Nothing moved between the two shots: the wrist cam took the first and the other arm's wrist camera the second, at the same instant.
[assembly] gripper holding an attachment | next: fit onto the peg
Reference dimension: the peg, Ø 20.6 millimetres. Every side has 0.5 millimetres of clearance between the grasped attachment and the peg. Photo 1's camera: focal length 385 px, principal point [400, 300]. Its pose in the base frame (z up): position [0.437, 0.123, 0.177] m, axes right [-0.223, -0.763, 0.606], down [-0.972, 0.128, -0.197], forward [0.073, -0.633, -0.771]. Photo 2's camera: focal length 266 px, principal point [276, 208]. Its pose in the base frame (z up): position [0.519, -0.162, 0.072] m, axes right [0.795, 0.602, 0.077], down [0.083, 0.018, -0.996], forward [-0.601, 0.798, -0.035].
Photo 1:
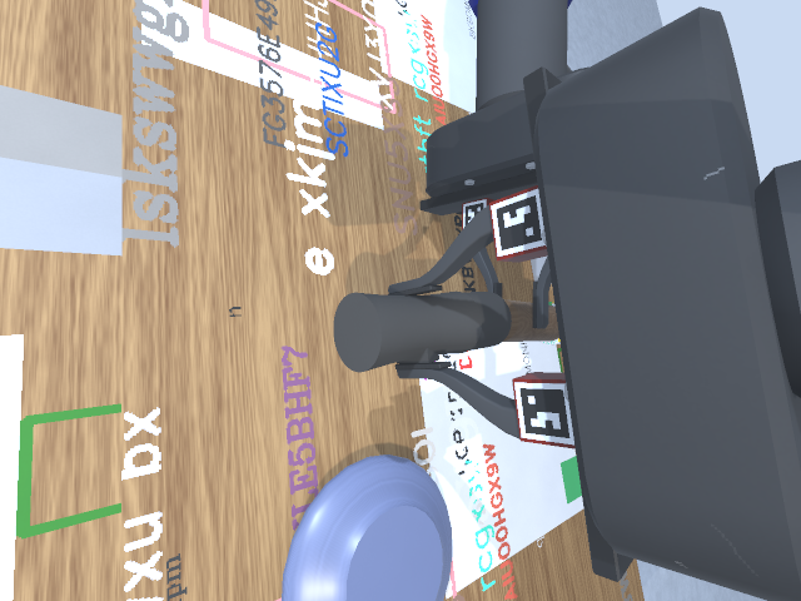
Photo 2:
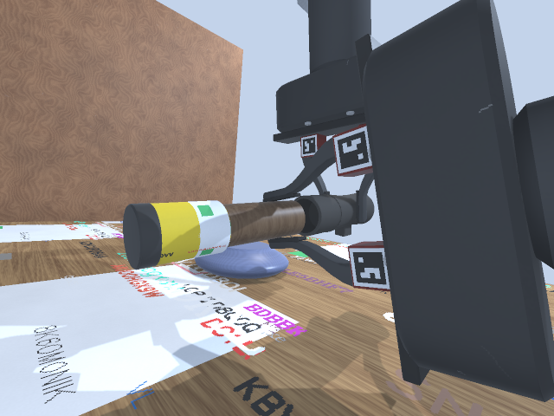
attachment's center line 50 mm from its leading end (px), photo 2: [343, 210]
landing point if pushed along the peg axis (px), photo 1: [499, 319]

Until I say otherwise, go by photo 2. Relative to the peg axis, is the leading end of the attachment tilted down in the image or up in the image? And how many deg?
down, 1°

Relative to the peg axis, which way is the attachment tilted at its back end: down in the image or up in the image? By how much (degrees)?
up, 1°
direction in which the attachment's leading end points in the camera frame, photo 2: [-0.67, 0.06, -0.74]
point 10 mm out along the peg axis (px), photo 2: [303, 216]
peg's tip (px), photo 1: [499, 320]
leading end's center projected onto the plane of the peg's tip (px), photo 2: [292, 217]
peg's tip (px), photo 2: [292, 217]
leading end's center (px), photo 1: [487, 319]

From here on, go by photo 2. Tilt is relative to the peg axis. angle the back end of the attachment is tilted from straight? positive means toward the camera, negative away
-5°

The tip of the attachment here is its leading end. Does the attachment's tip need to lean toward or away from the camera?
It needs to lean away from the camera.
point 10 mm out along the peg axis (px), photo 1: [487, 319]
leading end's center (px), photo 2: [304, 215]
